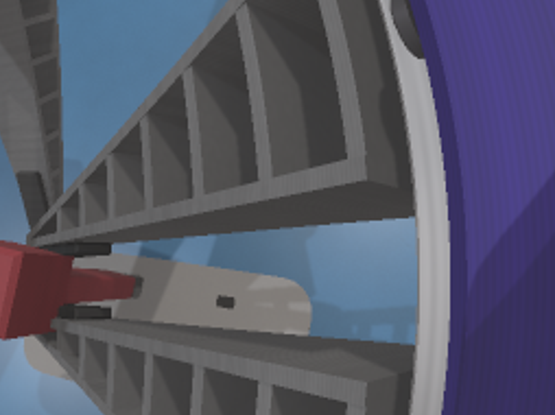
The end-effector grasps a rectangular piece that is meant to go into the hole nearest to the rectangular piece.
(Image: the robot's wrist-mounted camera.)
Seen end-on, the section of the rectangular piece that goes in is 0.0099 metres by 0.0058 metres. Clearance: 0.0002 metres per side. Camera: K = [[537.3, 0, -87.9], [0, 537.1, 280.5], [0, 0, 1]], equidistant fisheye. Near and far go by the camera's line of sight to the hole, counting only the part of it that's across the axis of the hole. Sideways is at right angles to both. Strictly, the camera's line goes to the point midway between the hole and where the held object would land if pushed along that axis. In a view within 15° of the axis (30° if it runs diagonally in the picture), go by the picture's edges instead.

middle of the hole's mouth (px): (124, 284)
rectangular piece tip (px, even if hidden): (117, 283)
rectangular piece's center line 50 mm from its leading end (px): (26, 285)
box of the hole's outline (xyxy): [106, 271, 143, 298]
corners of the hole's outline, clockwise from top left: (110, 271), (143, 276), (138, 298), (106, 292)
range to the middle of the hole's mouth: 15.7 cm
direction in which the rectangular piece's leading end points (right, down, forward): [0.66, 0.00, 0.75]
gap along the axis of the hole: 11.3 mm
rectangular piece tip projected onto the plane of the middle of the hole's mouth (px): (130, 290)
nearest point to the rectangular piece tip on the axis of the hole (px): (111, 277)

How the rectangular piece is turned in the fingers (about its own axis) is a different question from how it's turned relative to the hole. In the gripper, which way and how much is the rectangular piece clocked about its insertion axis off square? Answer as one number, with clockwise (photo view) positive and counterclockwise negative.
14°

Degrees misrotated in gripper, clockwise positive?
+14°

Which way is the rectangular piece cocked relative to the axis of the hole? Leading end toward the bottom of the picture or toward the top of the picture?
up

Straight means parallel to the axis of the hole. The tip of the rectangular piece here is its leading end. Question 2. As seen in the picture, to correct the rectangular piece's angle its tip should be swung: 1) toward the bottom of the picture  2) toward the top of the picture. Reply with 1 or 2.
1

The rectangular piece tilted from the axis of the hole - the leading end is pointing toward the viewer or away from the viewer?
away

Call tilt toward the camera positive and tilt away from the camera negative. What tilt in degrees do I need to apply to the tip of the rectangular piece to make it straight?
+5°

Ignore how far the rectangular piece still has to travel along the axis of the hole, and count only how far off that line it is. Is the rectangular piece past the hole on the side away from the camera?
No

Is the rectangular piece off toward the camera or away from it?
toward

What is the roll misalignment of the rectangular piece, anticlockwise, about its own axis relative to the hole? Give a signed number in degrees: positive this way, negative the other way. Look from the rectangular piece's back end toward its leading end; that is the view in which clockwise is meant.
-5
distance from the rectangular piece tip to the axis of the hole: 2.6 mm
